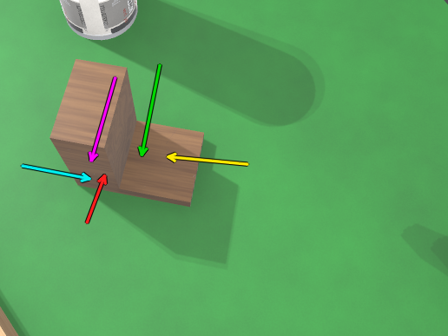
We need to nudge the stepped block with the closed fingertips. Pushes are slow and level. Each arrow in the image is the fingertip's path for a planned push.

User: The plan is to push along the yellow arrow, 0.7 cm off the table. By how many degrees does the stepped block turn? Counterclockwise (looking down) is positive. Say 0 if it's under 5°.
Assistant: 0
